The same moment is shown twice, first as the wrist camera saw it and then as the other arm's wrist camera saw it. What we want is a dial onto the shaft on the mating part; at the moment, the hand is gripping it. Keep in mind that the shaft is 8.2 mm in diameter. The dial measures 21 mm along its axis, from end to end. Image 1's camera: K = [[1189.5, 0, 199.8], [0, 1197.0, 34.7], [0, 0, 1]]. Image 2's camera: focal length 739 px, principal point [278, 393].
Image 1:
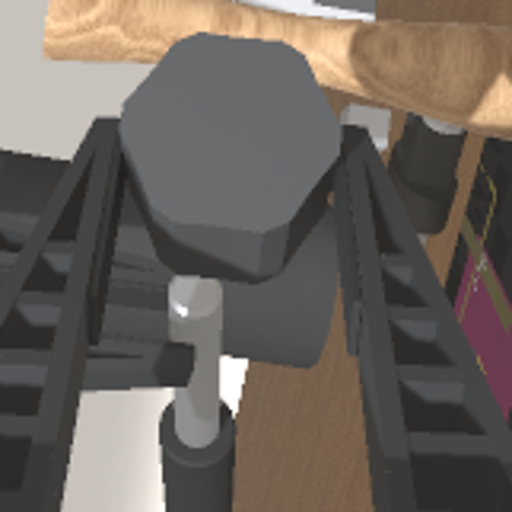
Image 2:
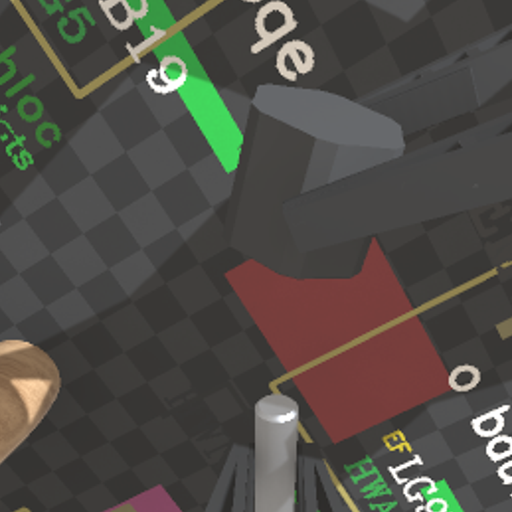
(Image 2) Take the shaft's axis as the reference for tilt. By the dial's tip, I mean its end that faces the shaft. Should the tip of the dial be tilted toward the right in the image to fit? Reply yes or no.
yes

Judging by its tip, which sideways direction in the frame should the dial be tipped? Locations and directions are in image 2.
Right

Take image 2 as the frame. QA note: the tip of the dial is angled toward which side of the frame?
Left

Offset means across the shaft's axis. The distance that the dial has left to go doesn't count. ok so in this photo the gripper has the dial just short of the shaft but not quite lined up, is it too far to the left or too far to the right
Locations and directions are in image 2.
too far to the right

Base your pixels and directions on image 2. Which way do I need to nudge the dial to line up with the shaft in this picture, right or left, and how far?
Left, 2 mm

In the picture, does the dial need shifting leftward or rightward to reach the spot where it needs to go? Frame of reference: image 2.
It needs shifting leftward.

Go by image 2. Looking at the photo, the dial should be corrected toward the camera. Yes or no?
Yes

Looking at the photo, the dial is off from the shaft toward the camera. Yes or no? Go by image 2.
No
